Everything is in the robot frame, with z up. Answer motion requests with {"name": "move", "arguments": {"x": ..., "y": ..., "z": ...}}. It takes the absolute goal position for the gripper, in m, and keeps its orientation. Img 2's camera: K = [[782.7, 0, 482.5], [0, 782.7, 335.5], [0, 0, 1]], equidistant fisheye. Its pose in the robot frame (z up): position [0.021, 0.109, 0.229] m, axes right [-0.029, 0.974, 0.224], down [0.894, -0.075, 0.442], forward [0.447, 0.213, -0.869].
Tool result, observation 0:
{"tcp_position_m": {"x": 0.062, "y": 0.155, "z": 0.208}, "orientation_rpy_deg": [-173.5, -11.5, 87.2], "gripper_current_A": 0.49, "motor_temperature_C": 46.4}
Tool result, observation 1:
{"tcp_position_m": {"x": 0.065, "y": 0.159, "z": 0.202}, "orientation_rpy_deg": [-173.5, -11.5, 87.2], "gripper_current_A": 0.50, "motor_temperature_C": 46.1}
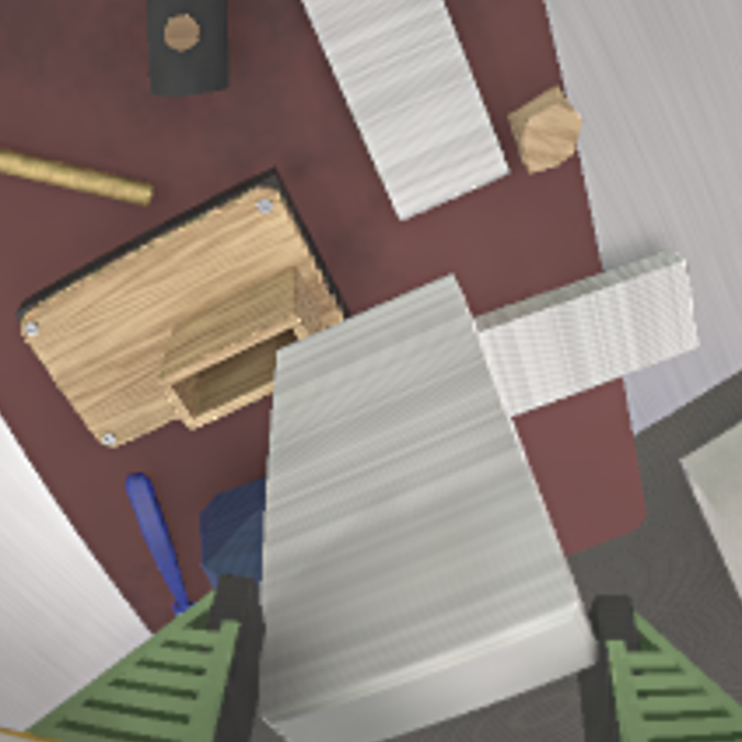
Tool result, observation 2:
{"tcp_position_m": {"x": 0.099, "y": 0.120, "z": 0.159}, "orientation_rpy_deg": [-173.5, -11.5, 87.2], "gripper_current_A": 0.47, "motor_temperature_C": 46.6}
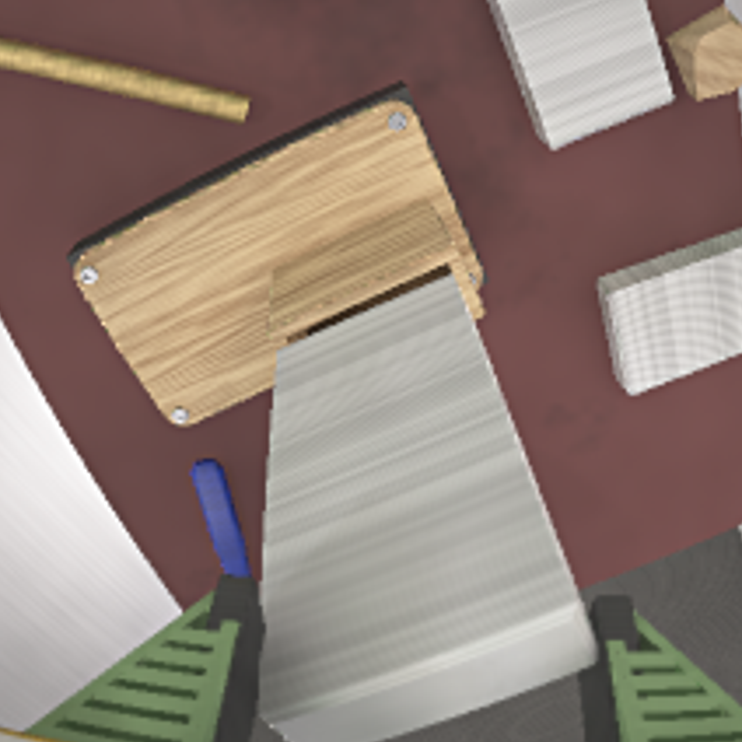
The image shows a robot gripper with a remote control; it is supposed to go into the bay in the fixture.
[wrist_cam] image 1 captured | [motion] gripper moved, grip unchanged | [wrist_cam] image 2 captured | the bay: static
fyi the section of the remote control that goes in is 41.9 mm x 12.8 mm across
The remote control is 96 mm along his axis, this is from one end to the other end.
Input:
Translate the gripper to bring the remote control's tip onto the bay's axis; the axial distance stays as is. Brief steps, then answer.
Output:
Now at {"x": 0.099, "y": 0.120, "z": 0.159}
Move by {"x": 0.006, "y": 0.002, "z": 0.000}
x: 0.099 + 0.006 = 0.105
y: 0.120 + 0.002 = 0.122
z: 0.159 + 0.000 = 0.159
Answer: {"name": "move", "arguments": {"x": 0.105, "y": 0.122, "z": 0.159}}

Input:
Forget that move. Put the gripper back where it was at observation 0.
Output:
{"name": "move", "arguments": {"x": 0.062, "y": 0.155, "z": 0.208}}
